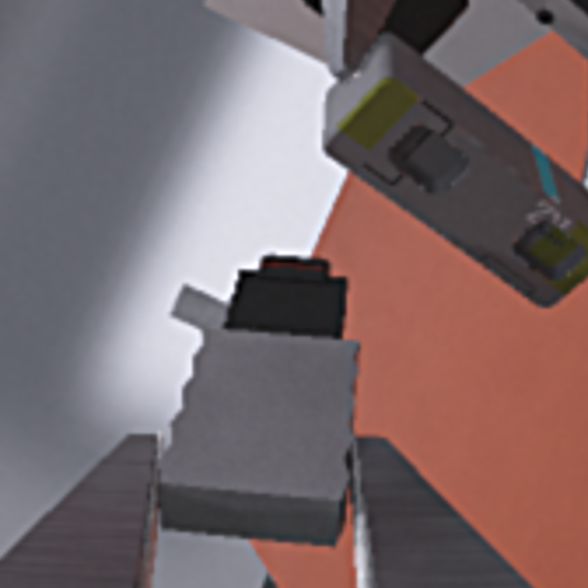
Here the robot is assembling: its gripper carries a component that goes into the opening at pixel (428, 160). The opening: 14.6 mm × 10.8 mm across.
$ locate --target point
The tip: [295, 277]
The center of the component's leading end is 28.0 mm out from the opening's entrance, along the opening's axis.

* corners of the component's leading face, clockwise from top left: [262, 253], [330, 258], [327, 300], [260, 295]
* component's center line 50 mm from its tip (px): [261, 450]
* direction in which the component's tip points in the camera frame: [0.13, -0.46, 0.88]
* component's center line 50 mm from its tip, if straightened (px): [274, 490]
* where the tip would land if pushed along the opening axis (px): [302, 192]
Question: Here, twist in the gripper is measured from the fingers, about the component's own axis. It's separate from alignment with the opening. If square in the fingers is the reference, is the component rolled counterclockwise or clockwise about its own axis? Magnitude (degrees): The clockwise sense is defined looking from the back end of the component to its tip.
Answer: clockwise, 1°
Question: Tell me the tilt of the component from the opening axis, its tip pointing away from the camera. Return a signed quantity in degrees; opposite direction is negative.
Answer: +9
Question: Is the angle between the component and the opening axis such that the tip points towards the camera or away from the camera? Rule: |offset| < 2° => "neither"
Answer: away
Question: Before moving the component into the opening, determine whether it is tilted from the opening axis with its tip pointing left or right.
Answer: right
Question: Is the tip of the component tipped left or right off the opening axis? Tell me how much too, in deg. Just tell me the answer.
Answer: right, 2°
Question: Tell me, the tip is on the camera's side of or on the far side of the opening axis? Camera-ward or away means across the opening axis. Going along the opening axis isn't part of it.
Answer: far side
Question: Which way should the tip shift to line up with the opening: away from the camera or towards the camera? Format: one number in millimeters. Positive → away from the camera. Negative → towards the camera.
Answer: -7.5
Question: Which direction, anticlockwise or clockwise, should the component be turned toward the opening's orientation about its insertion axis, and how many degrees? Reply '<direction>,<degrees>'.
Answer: clockwise,36
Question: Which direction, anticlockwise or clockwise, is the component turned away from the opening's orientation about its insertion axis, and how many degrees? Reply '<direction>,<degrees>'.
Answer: anticlockwise,36
